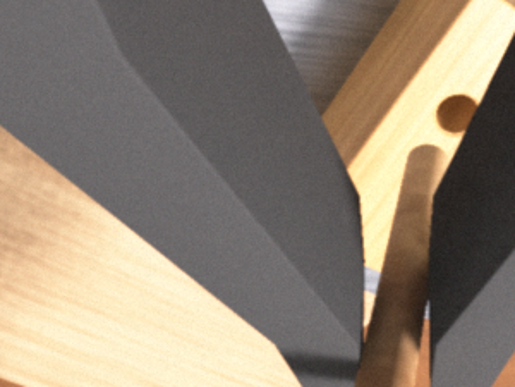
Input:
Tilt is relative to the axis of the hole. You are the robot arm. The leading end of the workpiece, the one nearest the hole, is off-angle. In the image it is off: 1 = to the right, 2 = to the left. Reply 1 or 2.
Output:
1
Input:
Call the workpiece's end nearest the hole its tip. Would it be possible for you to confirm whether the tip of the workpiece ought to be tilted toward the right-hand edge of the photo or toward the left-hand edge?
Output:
It ought to be tilted toward the left-hand edge.
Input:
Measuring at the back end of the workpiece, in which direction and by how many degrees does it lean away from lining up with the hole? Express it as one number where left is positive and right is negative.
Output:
+13°
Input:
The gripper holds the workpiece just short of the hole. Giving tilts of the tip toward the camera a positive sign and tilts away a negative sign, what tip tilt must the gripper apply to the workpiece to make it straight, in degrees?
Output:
+4°
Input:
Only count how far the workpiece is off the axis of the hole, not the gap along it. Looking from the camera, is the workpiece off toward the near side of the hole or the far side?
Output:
Near side
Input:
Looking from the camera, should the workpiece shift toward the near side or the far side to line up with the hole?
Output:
Far side
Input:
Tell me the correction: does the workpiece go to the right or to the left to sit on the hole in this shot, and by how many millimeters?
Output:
To the right, 8.0 millimeters
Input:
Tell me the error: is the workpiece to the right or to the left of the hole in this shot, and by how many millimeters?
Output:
To the left, 8.0 millimeters
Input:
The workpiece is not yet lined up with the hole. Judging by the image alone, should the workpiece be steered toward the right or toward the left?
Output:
Toward the right
